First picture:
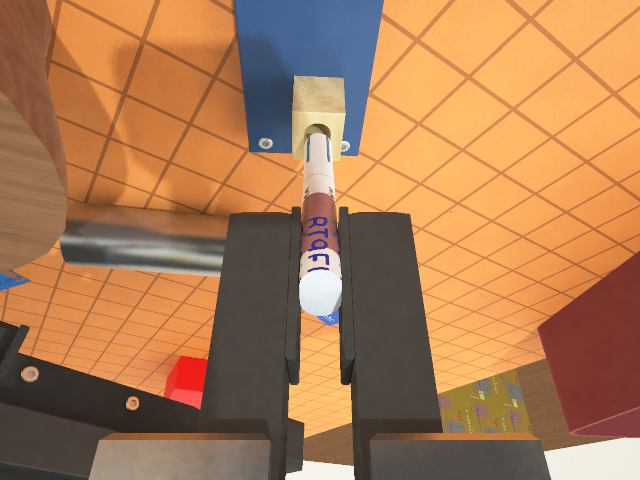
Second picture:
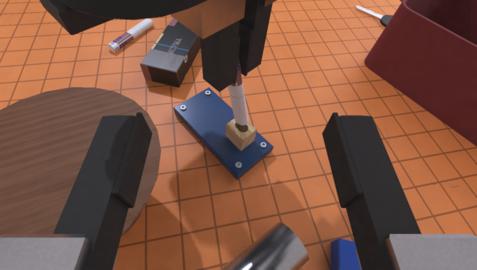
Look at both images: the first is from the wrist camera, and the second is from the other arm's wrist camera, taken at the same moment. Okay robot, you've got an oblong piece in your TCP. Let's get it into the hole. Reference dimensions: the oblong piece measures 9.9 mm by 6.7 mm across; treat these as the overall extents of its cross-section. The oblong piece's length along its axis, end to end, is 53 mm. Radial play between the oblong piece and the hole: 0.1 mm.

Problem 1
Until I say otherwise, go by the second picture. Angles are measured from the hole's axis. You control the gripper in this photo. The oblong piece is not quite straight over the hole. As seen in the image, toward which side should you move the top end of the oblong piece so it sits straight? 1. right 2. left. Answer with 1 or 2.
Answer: 1

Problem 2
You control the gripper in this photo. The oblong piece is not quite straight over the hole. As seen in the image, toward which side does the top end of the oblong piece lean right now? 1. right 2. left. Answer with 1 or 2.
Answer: 2

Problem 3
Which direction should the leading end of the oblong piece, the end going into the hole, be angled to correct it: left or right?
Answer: left

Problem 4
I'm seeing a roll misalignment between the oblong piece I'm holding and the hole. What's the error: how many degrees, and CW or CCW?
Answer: 3.0° CCW

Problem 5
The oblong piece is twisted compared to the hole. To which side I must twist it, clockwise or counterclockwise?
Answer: Clockwise

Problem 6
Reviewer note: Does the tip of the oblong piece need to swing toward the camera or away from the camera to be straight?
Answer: The tip needs to swing 12.0° away from the camera.

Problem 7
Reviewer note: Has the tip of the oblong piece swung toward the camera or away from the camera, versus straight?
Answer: The tip has swung 12.0° toward the camera.

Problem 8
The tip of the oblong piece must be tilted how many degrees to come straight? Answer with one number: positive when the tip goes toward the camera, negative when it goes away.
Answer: -12.0°
